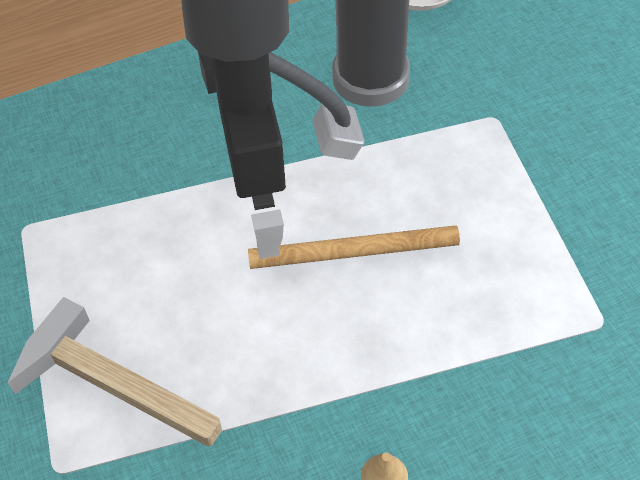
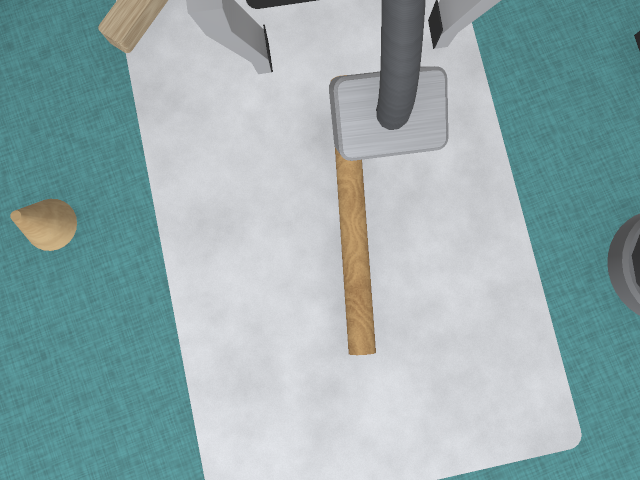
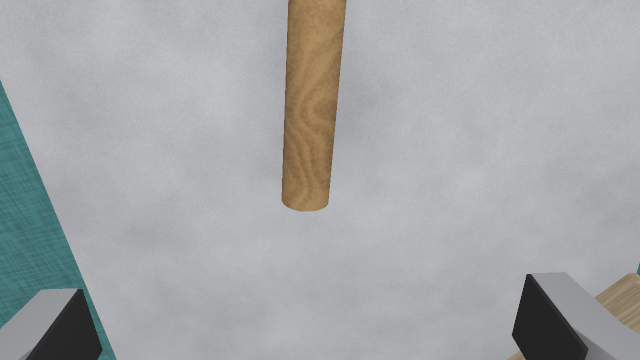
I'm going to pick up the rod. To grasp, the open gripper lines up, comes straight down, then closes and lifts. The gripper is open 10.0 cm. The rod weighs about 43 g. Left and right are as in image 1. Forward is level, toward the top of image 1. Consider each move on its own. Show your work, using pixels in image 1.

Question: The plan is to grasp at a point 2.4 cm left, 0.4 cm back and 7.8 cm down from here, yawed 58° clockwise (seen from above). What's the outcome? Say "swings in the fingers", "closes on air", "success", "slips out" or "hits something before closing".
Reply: Open fingertips: [201, 286] and [276, 227]
Their height above the table: 1.8 cm
Way in: clear.
The fingers overlap it by 0.2 cm from their tips.
They meet a corner or a slope.
That's too steep for friction to hold.
Answer: slips out

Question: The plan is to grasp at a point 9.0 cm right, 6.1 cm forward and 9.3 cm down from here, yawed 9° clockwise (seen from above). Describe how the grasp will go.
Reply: Open fingertips: [349, 174] and [356, 251]
Their height above the table: 0.3 cm
Way in: a finger hits the rod at [347, 242].
Answer: A finger hits the rod on the way in.

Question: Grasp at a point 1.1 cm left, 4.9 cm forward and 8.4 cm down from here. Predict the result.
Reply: Open fingertips: [247, 180] and [264, 256]
Their height above the table: 1.2 cm
Way in: a finger hits the rod at [266, 251].
Answer: A finger hits the rod on the way in.
